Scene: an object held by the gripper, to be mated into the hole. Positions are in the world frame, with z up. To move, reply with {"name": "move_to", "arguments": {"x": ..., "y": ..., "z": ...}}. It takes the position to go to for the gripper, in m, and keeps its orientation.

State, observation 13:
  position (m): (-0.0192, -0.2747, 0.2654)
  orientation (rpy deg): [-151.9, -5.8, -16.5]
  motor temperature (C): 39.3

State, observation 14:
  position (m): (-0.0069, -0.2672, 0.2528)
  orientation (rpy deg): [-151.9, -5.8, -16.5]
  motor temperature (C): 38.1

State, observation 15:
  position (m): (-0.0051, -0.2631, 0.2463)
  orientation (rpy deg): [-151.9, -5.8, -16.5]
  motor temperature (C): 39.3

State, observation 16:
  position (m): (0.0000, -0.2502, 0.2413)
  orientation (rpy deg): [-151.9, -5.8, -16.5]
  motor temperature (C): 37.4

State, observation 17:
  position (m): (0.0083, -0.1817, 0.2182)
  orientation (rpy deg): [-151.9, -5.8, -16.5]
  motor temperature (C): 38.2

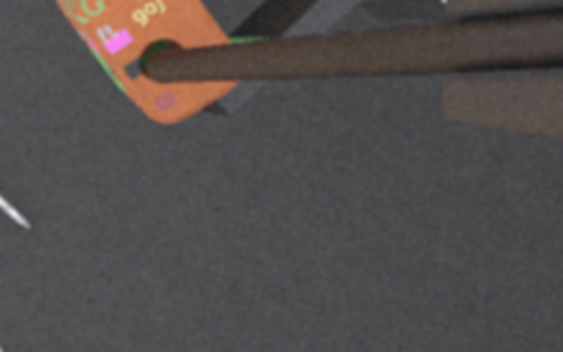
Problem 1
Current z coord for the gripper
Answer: 0.2182
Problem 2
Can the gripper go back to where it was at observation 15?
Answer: {"name": "move_to", "arguments": {"x": -0.0051, "y": -0.2631, "z": 0.2463}}
